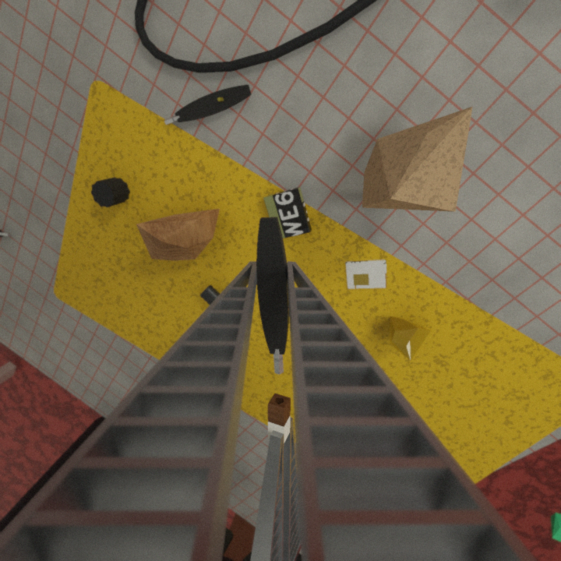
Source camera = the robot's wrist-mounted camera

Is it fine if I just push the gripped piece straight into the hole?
Not yet. Tilt the gripped piece's back end 4 deg right and 2 deg closer to the camera, pivoting on its tip. Roll it 13 deg clockwise, as seen from its back end. Then push it straight in.
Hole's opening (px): (279, 400)
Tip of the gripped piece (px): (279, 371)
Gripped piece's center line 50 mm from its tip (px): (272, 273)
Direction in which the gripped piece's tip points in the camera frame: [0.05, 0.93, 0.37]
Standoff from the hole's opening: 17 mm
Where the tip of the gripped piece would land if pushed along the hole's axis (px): (278, 399)
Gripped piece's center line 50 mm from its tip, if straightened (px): (279, 275)
